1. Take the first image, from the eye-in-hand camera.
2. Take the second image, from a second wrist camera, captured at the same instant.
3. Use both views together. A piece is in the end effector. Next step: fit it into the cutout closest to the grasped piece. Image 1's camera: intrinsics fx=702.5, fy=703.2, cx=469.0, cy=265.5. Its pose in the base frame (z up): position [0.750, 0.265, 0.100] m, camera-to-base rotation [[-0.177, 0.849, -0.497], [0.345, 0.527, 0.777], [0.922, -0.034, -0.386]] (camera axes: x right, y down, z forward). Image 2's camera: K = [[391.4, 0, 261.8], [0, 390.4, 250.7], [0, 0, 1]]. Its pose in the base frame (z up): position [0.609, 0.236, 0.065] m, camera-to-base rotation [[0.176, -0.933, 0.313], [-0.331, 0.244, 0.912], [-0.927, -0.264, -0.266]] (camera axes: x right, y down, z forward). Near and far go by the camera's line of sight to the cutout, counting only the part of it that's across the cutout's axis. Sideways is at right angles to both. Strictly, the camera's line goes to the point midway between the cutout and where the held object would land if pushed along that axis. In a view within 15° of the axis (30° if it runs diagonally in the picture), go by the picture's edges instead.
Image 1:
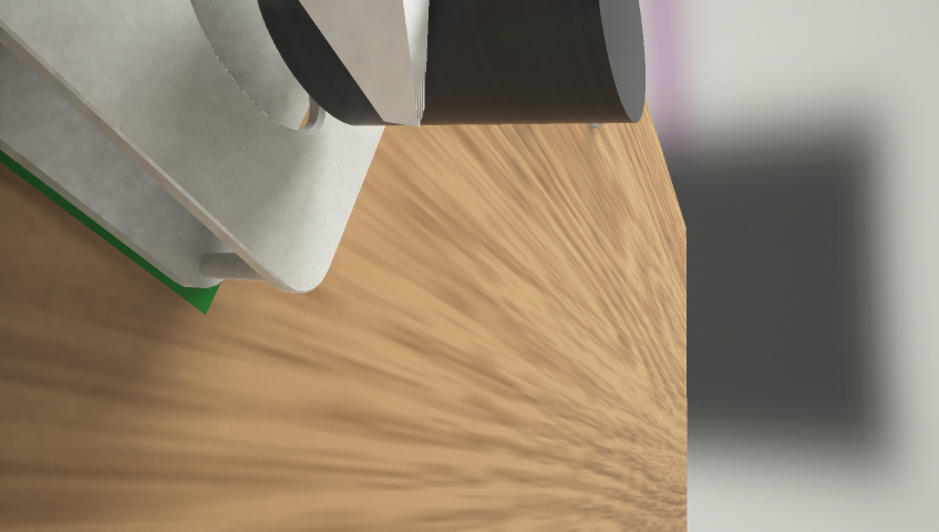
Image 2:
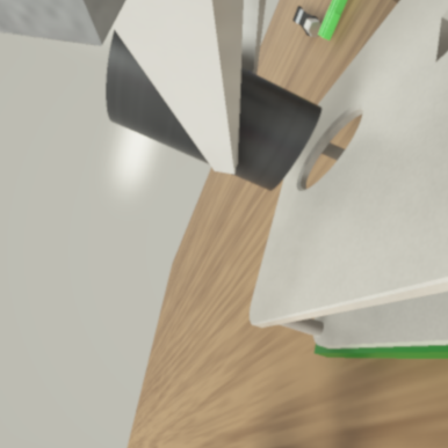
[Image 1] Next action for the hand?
Tilt the piece's back end 2° up in the image, pivoting on its leading end. Turn it 5° clockwise, as seen from its back end. Shift the piece 0.13 cm up in the image and 0.39 cm toward the camera. Then push it straight in.
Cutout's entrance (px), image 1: (264, 45)
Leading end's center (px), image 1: (321, 46)
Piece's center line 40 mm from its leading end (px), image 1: (564, 30)
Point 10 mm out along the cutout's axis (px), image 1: (315, 38)
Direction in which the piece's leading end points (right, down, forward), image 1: [-0.90, -0.08, 0.42]
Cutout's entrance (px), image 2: (325, 151)
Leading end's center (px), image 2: (292, 153)
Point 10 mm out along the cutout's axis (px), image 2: (292, 137)
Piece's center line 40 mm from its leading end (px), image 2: (151, 87)
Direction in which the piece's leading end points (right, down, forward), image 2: [0.91, 0.36, 0.21]
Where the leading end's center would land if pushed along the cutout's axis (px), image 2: (317, 164)
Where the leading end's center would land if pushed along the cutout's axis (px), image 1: (281, 51)
